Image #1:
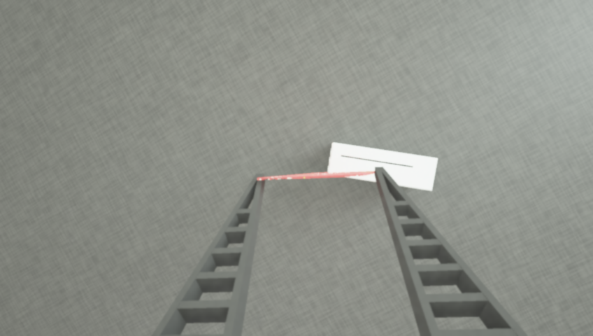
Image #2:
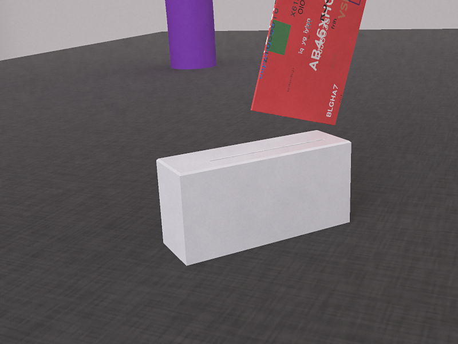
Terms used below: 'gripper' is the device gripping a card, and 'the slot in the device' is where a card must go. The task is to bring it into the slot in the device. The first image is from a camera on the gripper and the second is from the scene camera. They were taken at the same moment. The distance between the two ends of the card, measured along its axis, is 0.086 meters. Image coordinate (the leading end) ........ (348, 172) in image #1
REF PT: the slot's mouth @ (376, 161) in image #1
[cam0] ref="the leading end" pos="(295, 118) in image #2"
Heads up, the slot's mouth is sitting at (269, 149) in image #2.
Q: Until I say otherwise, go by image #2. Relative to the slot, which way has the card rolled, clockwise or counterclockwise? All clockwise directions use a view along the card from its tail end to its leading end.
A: counterclockwise
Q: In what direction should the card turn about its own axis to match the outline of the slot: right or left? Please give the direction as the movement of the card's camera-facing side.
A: left
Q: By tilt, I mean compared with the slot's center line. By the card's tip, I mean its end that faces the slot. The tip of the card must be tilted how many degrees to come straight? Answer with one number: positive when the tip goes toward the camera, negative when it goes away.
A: -10°
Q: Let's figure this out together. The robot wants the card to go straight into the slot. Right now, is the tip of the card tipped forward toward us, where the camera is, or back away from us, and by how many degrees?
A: Forward toward us, 10 degrees.
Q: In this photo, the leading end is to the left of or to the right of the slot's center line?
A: right
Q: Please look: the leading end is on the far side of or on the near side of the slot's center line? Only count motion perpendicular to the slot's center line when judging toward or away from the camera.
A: far side
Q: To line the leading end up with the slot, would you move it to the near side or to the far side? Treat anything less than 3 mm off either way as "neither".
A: near side
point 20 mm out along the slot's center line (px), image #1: (381, 162)
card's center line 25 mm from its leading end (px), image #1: (339, 173)
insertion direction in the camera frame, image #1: [0.10, -0.05, 0.99]
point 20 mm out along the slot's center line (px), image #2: (268, 101)
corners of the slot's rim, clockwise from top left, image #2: (211, 159), (320, 139), (322, 139), (213, 160)
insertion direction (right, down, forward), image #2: [0.05, 0.95, 0.31]
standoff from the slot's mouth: 8.1 mm
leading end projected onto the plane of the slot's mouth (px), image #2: (295, 136)
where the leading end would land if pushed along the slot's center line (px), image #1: (347, 171)
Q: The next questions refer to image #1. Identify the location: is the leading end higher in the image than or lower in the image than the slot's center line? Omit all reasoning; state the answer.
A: lower
